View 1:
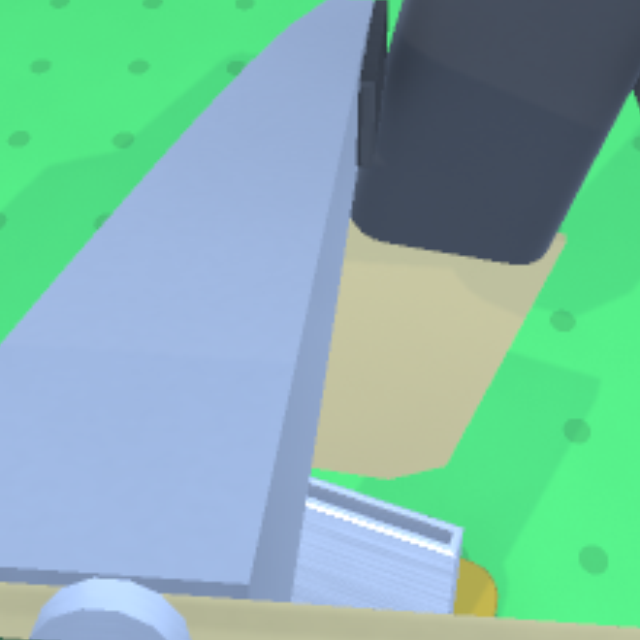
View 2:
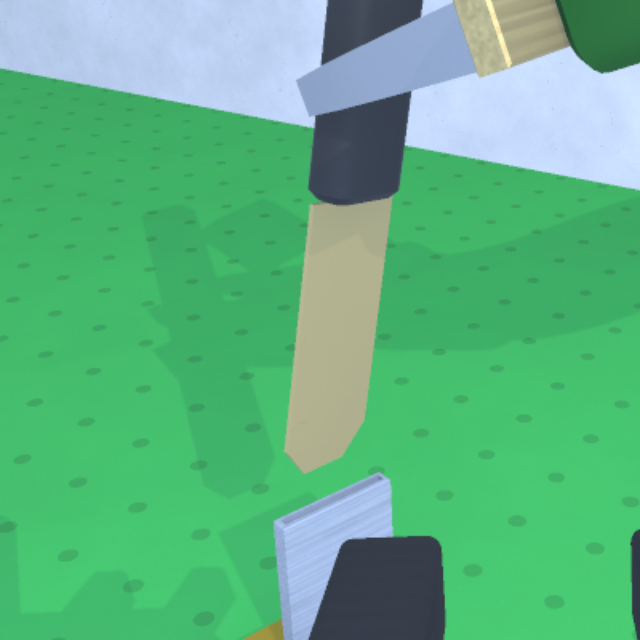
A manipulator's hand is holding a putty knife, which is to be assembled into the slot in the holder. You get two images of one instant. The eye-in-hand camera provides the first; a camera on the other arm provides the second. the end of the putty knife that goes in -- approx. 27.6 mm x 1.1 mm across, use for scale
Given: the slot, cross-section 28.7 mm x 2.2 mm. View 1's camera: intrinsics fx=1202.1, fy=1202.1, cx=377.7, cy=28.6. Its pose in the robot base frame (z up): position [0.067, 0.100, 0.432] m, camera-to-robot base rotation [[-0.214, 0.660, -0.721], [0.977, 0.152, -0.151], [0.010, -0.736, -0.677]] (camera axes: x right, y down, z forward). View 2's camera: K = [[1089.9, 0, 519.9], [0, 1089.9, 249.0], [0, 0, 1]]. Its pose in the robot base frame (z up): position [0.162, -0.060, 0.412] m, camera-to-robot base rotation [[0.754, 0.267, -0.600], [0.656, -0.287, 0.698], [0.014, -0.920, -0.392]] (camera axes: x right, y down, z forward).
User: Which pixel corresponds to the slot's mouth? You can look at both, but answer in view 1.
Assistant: (364,508)
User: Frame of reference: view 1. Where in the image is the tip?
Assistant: (344,471)
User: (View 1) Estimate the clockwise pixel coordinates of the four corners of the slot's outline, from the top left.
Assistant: (282,473), (453,531), (449,545), (277,486)
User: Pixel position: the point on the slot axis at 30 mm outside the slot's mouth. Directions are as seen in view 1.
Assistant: (364,409)
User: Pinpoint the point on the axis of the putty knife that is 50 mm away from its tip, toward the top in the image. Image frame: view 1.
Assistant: (414,298)
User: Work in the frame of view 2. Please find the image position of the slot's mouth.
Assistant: (333,498)
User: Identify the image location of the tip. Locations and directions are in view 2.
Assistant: (322,464)
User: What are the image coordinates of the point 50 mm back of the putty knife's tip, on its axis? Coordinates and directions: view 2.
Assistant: (345,269)
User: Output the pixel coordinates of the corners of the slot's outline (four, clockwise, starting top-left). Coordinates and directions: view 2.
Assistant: (280,520), (378,474), (383,478), (285,524)
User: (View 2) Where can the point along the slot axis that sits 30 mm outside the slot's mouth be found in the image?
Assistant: (326,394)
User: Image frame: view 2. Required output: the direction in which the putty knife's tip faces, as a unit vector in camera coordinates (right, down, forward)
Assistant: [-0.15, 0.95, 0.27]
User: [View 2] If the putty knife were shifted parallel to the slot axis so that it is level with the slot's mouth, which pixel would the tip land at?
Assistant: (325,504)
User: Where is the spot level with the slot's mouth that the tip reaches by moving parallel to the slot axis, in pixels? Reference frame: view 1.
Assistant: (345,507)
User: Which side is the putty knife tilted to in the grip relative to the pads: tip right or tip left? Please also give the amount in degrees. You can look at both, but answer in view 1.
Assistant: left, 11°
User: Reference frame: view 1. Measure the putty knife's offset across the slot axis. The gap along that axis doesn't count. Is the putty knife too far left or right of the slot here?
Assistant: left
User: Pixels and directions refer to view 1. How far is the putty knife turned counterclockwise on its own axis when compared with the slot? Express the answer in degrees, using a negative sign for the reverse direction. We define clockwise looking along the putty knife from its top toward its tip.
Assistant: 15
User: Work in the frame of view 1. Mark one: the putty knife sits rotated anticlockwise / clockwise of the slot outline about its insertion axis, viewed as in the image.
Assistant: anticlockwise
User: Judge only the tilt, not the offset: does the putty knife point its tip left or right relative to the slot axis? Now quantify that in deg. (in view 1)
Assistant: left, 10°
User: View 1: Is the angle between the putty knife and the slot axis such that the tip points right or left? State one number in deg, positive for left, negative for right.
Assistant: 10
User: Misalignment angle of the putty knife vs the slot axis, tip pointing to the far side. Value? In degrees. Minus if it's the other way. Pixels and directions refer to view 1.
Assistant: 4
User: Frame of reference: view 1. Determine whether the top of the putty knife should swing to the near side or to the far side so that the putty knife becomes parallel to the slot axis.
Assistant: far side
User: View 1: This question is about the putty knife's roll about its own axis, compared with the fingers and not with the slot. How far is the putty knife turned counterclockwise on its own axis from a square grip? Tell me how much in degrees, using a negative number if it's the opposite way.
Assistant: 0
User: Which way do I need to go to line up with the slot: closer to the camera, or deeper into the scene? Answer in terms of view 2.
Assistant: Deeper into the scene.
